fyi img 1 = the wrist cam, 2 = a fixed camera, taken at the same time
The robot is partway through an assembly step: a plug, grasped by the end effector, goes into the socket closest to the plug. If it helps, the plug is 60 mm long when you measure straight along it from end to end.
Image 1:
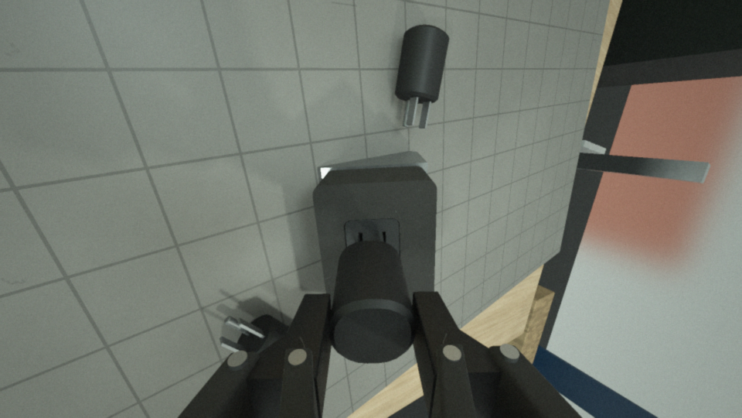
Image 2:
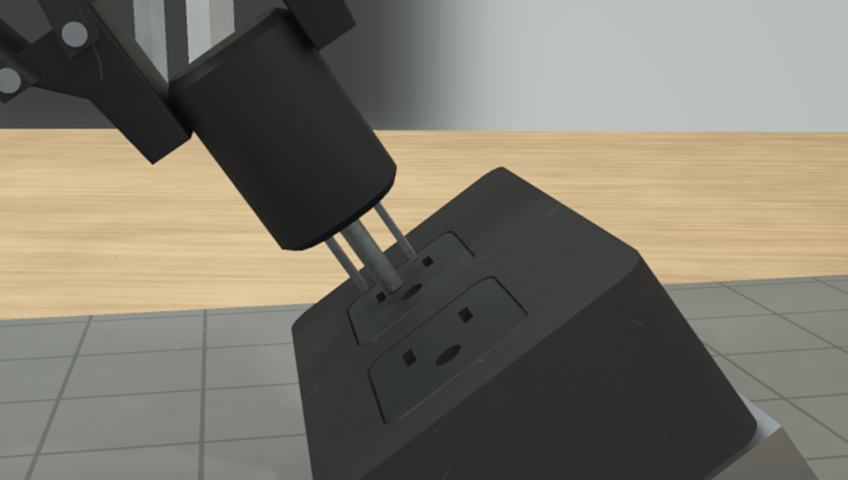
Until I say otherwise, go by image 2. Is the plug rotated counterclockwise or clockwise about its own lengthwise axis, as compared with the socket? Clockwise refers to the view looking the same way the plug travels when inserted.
clockwise
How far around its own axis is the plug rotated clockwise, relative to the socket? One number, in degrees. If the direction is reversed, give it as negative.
3.2
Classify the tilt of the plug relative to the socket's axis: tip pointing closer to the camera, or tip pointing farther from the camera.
farther
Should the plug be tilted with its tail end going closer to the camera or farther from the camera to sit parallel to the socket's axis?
farther
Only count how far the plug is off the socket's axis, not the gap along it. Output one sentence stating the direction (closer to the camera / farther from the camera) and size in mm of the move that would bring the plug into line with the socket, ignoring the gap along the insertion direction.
Move it 2.2 mm closer to the camera.
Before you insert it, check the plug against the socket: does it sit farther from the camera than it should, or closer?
Farther
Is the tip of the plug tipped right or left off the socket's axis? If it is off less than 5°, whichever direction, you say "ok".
ok
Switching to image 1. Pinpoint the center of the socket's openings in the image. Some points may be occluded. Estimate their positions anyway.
(372,246)
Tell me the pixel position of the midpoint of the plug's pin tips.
(368,245)
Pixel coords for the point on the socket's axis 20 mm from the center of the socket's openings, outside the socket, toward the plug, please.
(372,266)
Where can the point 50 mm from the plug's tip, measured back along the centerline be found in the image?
(371,314)
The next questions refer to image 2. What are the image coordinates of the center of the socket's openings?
(407,285)
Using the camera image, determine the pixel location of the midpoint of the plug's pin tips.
(392,280)
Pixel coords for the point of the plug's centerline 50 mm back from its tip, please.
(253,87)
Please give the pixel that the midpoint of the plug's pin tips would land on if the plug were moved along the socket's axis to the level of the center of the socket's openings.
(398,288)
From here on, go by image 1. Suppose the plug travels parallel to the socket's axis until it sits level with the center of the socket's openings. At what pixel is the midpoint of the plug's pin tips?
(368,243)
